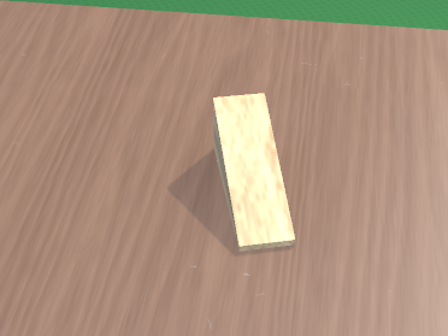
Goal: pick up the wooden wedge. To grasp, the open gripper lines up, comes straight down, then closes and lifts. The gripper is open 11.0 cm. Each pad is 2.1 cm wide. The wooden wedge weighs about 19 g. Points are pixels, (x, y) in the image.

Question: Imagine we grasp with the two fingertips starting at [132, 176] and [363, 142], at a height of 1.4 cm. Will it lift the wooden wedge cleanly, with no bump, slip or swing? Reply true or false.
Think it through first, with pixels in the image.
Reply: Way in: clear.
The fingers overlap it by 1.0 cm from their tips.
Width at the pads: 2.5 cm
Once gripped, the pads press on it head-on.
Weight: about 19 g
Center of mass: [248, 162], 0.1 cm horizontally from the middle of where it's gripped
The pads can hold that.
Answer: true
